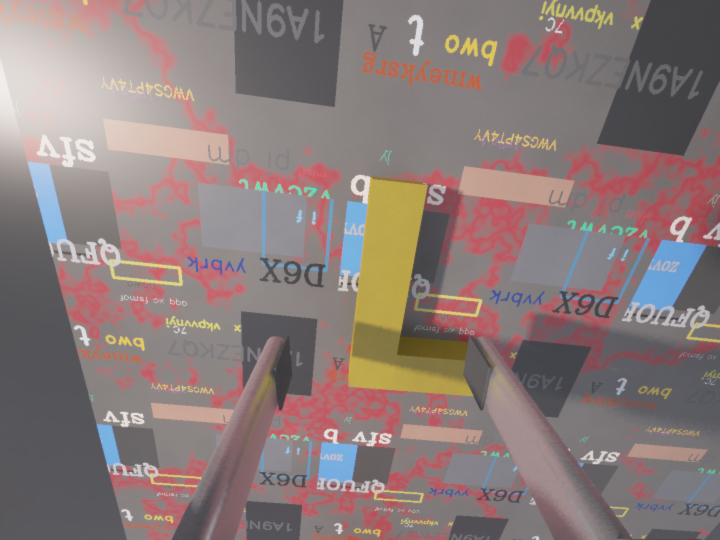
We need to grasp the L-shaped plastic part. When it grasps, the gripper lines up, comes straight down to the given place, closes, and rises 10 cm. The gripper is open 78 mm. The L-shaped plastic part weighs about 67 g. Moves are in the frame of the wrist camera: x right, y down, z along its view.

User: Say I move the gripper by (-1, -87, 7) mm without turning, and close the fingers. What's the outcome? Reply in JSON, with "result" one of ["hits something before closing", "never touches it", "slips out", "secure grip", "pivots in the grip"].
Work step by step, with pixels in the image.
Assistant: Open fingertips: (292, 164) and (458, 166)
Their height above the table: 5 mm
Way in: clear.
The fingers overlap it by 14 mm from their tips.
Width at the pads: 24 mm
Once gripped, the pads press on it head-on.
Weight: about 67 g
Center of mass: (398, 315), 71 mm horizontally from the middle of where it's gripped
The pads can hold that.
Answer: {"result": "secure grip"}
